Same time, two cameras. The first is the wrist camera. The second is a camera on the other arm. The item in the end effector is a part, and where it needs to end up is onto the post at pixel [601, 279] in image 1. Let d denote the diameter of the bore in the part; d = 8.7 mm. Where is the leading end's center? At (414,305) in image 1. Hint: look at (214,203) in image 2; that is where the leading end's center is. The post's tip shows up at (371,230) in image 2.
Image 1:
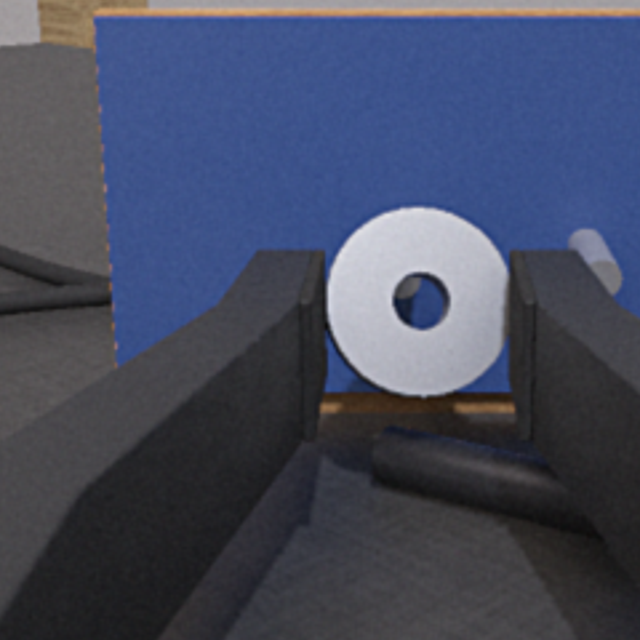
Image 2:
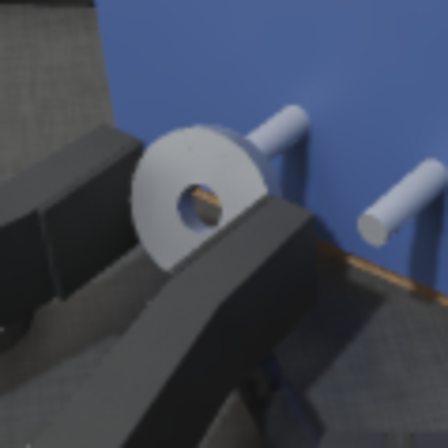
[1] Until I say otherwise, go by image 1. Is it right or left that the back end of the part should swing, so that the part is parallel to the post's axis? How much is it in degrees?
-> Left, 15.8°
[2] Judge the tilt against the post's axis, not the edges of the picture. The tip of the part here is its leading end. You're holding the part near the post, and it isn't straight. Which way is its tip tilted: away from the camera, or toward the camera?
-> away
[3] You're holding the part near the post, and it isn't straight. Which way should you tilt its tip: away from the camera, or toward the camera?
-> toward
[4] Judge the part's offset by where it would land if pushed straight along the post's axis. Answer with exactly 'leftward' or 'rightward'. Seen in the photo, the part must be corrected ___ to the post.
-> rightward
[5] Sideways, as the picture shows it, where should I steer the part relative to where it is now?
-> Further right
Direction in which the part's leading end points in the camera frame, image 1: [-0.18, 0.16, 0.97]
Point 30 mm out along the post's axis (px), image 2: (264,324)
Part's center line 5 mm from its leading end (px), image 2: (201,208)
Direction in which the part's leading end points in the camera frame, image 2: [0.35, -0.32, 0.88]
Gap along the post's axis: 0.75 cm
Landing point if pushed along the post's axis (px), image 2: (241,183)
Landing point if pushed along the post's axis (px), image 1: (414,291)
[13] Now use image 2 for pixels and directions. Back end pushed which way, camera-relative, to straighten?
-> Away from the camera.
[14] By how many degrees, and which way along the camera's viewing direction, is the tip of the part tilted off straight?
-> 25.8° away from the camera
